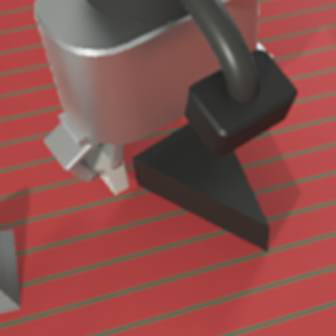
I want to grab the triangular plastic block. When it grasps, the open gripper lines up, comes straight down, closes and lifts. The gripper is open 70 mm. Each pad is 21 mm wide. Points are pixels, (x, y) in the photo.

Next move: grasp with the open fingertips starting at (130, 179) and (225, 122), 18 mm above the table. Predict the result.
It's held firmly, and lifts cleanly.
